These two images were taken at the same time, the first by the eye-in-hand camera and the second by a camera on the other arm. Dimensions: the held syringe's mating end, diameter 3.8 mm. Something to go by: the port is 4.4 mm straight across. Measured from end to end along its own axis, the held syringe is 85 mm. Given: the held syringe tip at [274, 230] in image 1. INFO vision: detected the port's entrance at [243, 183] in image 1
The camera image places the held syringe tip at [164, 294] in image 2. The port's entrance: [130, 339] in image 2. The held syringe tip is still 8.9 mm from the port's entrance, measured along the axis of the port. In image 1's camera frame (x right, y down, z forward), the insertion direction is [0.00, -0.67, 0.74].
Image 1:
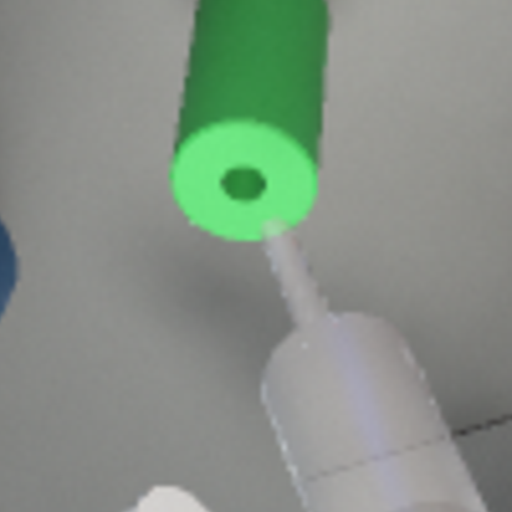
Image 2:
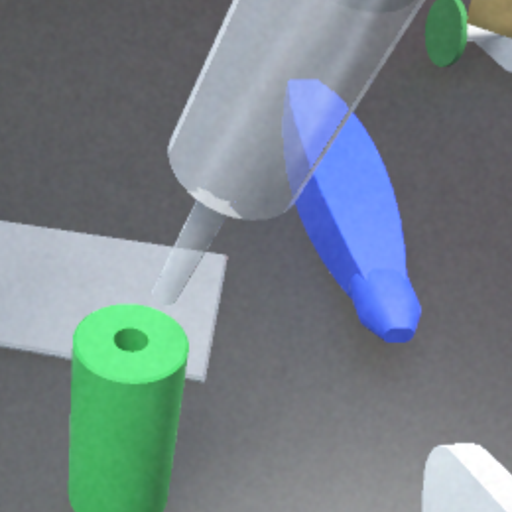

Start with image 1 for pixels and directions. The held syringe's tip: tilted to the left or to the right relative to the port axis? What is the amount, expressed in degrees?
left, 18°
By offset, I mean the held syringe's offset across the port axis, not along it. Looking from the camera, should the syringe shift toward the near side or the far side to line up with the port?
Far side
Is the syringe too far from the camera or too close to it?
Too close to the camera, by 1.5 mm.
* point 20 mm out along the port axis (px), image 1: [228, 312]
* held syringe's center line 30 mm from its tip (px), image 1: [362, 435]
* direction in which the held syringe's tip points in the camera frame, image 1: [-0.31, -0.65, 0.70]
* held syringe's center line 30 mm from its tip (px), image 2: [268, 104]
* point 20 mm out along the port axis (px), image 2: [142, 207]
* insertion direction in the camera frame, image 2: [-0.01, 0.73, 0.68]
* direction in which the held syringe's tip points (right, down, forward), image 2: [-0.22, 0.55, 0.81]
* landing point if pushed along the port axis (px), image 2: [158, 349]
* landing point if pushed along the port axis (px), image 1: [280, 175]
